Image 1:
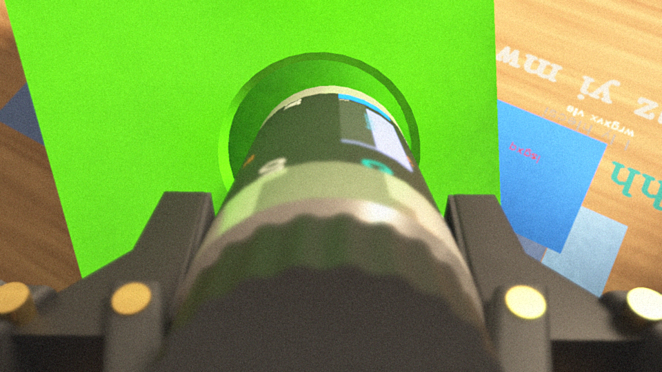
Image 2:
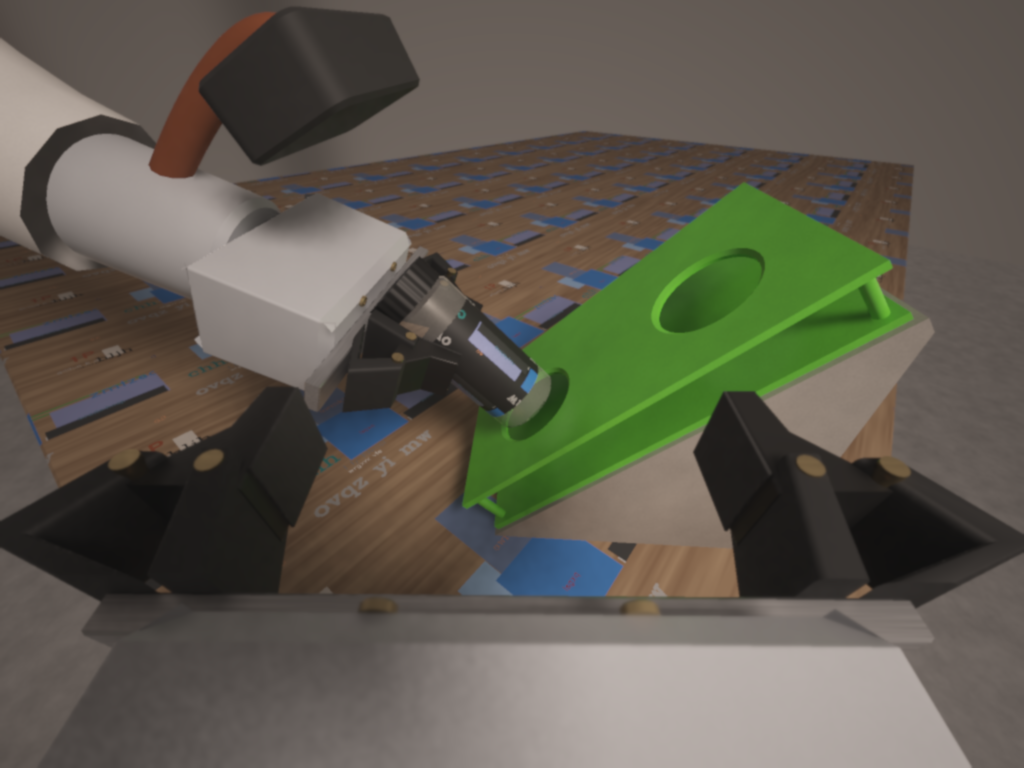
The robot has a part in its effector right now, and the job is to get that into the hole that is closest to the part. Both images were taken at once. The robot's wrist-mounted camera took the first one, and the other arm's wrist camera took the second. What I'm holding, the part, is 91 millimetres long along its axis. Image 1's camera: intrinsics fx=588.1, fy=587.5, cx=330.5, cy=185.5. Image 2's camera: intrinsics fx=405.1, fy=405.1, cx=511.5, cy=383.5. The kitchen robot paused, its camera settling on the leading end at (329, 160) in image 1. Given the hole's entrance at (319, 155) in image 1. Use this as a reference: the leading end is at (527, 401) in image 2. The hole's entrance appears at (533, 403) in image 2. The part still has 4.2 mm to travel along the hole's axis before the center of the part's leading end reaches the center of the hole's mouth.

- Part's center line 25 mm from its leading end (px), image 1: (329, 195)
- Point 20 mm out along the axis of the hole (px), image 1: (321, 179)
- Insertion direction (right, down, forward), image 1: [-0.04, -0.31, 0.95]
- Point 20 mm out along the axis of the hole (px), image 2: (508, 381)
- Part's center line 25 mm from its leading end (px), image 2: (495, 373)
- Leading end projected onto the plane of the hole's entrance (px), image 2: (532, 406)
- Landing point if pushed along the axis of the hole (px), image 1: (329, 156)
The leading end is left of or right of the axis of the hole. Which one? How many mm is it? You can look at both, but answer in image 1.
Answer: 2.4 mm right
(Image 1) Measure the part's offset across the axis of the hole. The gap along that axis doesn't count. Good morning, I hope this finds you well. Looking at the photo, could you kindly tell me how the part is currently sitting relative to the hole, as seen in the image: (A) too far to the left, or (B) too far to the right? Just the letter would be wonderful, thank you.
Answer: B
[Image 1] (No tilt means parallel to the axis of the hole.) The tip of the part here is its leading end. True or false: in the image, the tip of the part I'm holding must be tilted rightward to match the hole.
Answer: False
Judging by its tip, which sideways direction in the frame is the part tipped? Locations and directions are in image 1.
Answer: Right
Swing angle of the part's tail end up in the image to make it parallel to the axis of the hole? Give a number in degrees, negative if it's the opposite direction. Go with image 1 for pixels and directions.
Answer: +0.9
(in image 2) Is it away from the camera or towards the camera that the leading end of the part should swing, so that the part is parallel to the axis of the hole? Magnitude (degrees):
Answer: 2.2° away
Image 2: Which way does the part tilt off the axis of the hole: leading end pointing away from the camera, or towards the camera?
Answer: Towards
